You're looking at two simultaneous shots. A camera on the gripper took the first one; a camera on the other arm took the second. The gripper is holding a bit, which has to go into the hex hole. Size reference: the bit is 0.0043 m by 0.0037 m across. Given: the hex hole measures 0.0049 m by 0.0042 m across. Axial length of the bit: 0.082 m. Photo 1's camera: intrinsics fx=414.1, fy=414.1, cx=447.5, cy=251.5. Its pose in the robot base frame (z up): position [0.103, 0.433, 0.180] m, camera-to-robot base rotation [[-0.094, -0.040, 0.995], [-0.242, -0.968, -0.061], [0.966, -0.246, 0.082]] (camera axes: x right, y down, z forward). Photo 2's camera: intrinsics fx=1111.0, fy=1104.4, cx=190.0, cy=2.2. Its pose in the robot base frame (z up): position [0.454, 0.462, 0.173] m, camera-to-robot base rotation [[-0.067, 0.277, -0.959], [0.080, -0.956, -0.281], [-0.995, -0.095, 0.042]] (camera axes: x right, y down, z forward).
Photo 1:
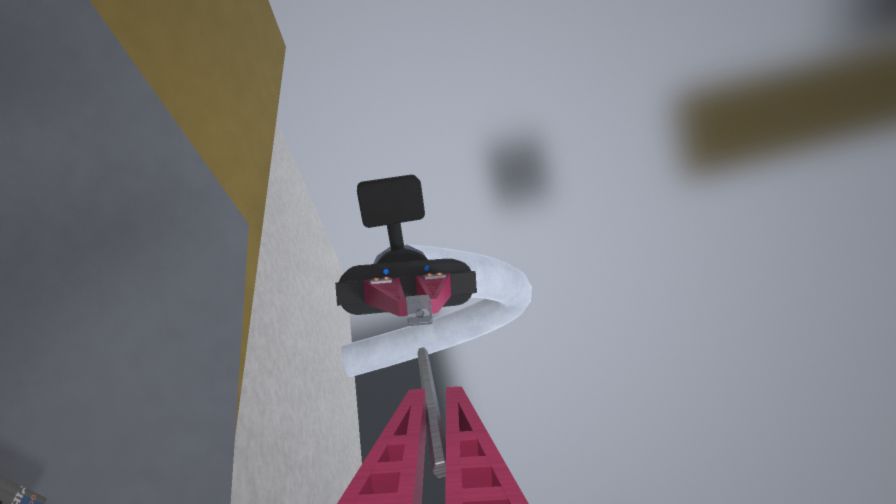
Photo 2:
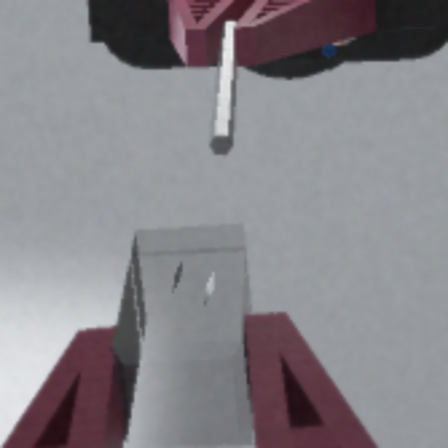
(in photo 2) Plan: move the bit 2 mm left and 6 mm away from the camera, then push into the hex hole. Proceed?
Not yet. That move goes the wrong way. Swing the bit's back end 3 degrees toward the camera, pivoting on its leading end. Twist it 7 degrees clockwise, as seen from its back end. Move the bit 2 mm left and 6 mm toward the camera. Then guide it straight in.
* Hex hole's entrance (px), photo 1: (419, 313)
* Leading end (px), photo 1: (422, 351)
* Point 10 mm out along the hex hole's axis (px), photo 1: (420, 317)
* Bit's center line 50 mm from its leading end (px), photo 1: (431, 405)
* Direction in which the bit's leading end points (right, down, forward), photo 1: [-0.11, -0.09, 0.99]
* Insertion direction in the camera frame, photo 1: [-0.11, -0.04, 0.99]
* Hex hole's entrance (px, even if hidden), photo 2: (194, 270)
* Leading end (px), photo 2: (220, 145)
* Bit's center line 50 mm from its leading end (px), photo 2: (227, 64)
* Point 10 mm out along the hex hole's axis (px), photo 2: (198, 232)
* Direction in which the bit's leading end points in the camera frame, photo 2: [-0.06, 0.23, -0.97]
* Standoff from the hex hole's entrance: 53 mm
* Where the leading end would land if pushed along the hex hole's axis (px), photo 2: (211, 312)
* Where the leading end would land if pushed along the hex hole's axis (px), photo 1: (417, 325)

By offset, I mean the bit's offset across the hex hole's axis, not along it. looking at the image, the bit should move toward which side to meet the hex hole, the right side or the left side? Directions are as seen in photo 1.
the right side

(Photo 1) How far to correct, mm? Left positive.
-1 mm
